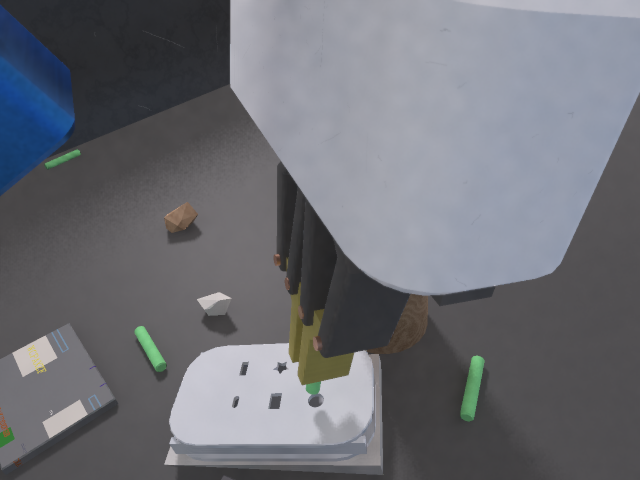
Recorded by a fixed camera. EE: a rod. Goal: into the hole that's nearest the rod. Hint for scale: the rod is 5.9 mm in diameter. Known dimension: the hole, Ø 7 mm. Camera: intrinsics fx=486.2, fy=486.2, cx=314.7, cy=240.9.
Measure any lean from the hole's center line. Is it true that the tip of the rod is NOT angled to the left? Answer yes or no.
no

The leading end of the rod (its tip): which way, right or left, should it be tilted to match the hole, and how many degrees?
Right, 16°
